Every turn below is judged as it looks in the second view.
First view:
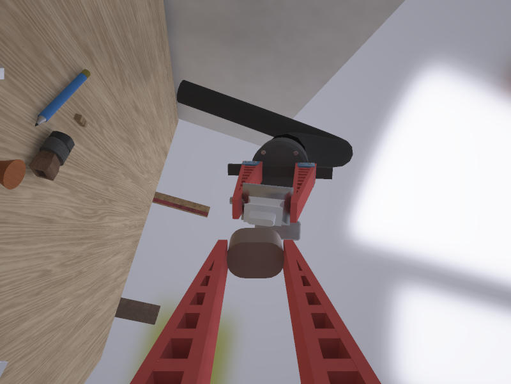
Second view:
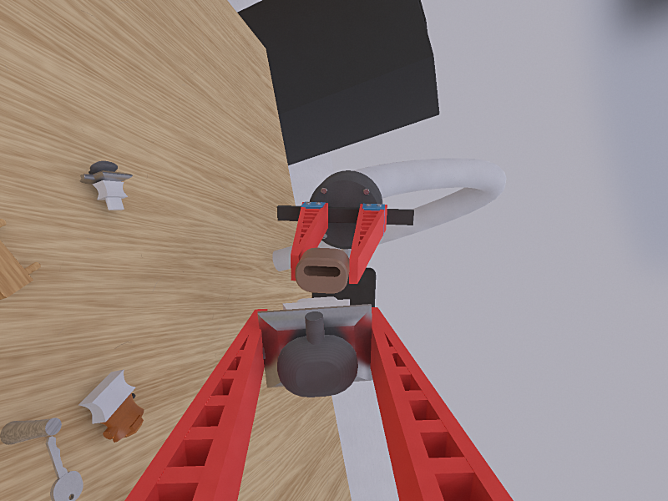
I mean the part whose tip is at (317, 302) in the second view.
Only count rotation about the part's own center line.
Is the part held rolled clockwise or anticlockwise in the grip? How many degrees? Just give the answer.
Anticlockwise, 3°
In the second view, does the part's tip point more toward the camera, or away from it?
Away
